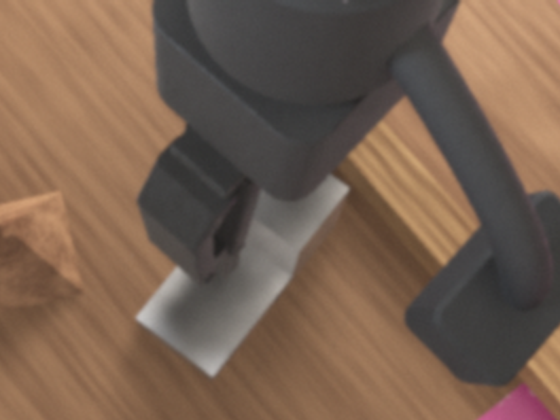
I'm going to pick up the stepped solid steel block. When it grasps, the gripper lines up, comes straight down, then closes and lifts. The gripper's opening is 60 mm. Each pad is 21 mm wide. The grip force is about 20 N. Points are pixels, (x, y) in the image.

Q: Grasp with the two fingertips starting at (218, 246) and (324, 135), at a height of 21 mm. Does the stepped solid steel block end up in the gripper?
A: Yes.
